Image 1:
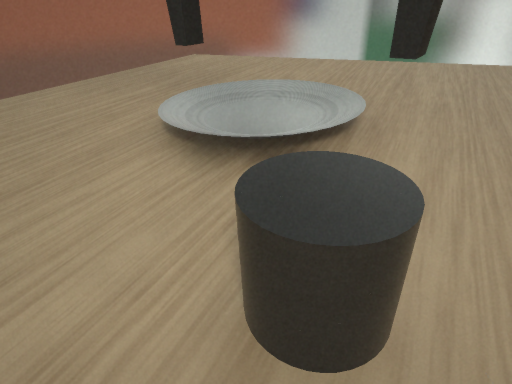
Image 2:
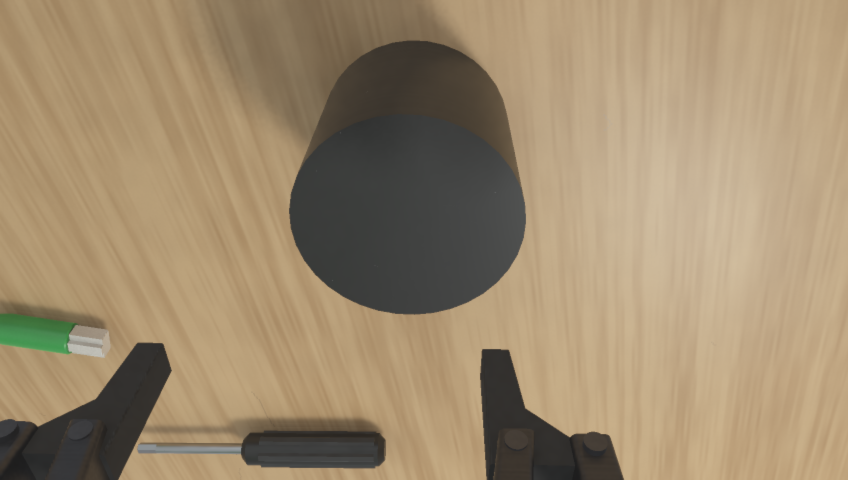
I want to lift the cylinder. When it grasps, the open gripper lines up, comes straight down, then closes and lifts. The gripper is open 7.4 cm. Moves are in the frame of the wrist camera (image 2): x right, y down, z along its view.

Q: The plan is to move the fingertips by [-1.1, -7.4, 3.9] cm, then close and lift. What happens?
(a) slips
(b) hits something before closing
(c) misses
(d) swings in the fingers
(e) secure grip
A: b

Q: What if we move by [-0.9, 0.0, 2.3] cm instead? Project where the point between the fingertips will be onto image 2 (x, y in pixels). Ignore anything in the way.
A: [303, 344]
